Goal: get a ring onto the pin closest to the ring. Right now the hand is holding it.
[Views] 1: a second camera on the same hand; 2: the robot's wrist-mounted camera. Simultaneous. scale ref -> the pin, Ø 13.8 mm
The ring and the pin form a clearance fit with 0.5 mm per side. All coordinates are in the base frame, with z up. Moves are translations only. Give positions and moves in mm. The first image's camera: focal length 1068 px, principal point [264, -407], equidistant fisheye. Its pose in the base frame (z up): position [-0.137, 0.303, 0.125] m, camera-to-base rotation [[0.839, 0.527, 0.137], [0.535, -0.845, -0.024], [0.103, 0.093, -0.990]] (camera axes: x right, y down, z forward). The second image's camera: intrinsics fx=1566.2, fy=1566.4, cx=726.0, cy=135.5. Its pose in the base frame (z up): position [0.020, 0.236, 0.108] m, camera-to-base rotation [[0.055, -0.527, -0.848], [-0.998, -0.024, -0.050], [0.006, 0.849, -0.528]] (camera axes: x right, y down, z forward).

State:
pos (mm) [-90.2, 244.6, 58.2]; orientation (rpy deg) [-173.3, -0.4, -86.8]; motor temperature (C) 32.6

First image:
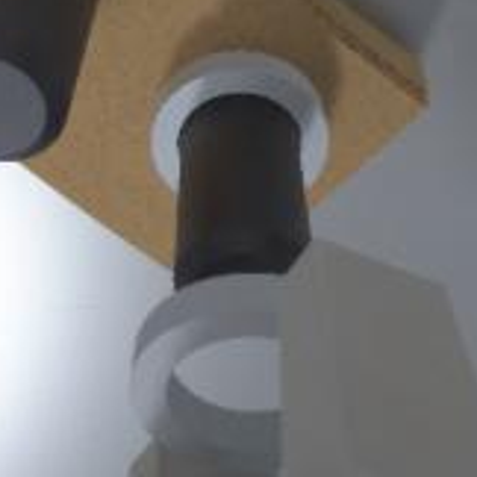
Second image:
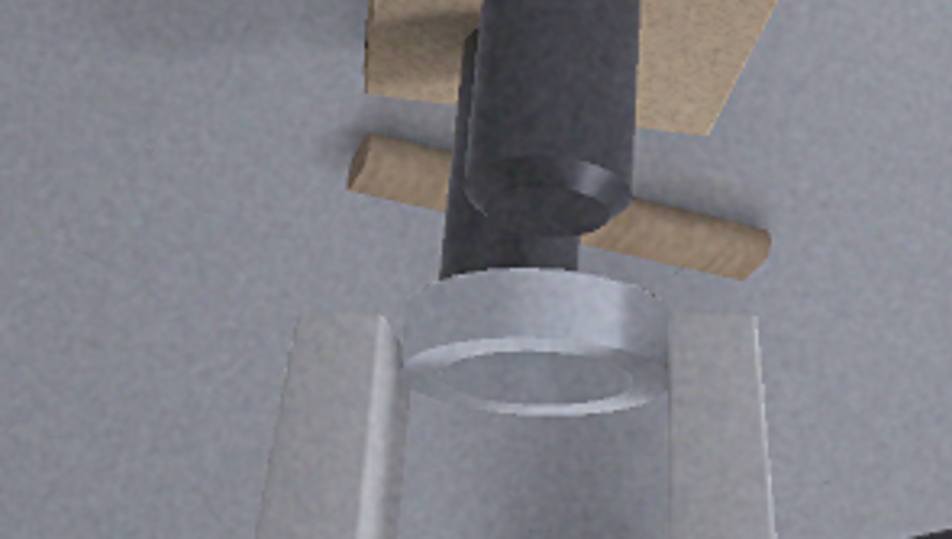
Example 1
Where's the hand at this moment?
[-90.2, 244.6, 58.2]
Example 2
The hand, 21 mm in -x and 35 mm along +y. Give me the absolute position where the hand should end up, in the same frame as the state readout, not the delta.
[-111.2, 279.6, 58.2]
